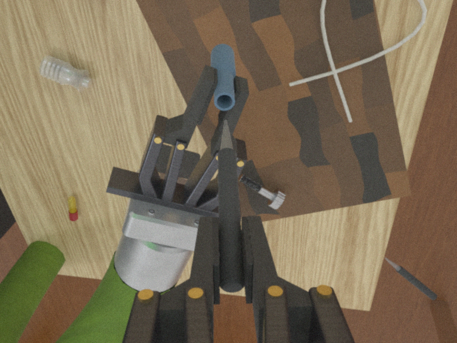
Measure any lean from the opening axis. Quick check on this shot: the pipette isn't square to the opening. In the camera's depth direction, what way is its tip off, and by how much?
Toward the camera, 4°
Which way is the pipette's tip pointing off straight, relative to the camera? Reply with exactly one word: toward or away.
toward
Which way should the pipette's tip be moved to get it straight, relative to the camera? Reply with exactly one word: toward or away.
away
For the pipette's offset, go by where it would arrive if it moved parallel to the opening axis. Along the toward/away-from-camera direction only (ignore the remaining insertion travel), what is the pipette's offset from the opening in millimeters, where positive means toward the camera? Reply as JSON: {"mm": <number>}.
{"mm": -5.5}
